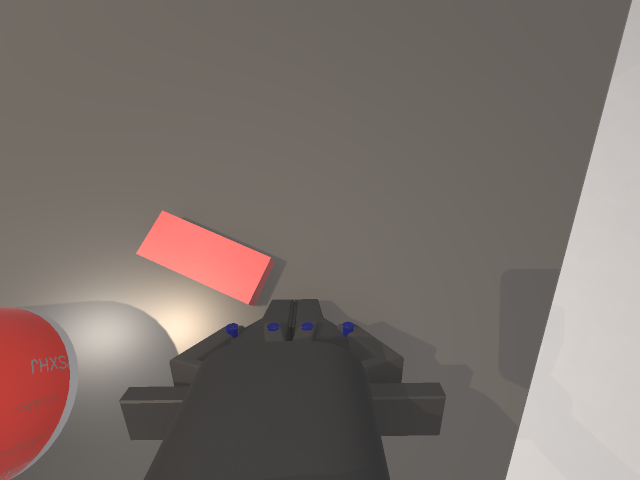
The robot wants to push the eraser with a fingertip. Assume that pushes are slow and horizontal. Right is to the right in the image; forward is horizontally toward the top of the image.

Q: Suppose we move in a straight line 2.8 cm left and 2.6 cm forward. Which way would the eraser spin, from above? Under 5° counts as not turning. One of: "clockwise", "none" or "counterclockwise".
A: counterclockwise
